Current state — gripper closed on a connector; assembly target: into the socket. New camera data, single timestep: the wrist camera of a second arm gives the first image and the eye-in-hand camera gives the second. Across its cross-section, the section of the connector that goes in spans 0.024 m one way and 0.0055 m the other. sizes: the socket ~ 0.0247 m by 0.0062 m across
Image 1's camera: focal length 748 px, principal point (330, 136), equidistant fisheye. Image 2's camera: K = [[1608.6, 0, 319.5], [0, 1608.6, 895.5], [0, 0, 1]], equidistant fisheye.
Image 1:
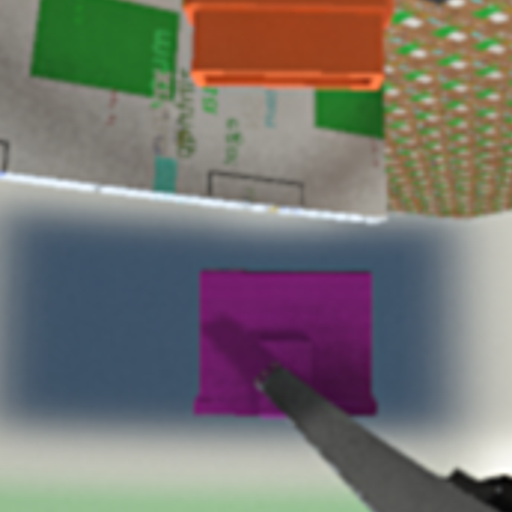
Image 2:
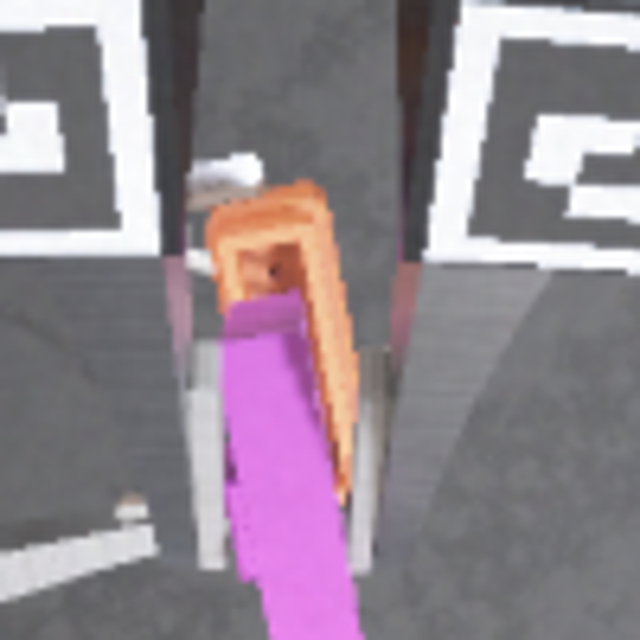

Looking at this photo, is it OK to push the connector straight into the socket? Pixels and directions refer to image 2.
Yes. It's lined up and straight, so guide it straight in.
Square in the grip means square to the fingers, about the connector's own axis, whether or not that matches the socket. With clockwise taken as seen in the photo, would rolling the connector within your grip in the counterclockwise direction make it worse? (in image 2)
Yes
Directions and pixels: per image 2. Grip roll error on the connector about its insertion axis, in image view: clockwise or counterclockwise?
counterclockwise
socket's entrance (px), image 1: (287, 80)
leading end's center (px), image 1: (286, 271)
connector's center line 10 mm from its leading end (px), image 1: (285, 341)
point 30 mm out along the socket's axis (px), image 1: (285, 288)
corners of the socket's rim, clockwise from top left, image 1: (201, 74), (374, 77), (369, 86), (205, 84)
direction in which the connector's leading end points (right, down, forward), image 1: [0.01, -0.99, 0.15]
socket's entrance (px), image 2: (291, 371)
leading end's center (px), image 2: (292, 444)
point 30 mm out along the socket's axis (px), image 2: (291, 453)
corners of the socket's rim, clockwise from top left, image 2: (234, 251), (300, 239), (346, 488), (283, 499)
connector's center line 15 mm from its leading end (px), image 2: (293, 498)
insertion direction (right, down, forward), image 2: [-0.02, -0.51, 0.86]
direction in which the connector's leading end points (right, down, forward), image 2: [-0.02, -0.51, 0.86]
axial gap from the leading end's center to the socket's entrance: 27.5 mm
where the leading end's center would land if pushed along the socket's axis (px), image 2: (292, 370)
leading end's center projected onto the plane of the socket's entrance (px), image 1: (288, 80)
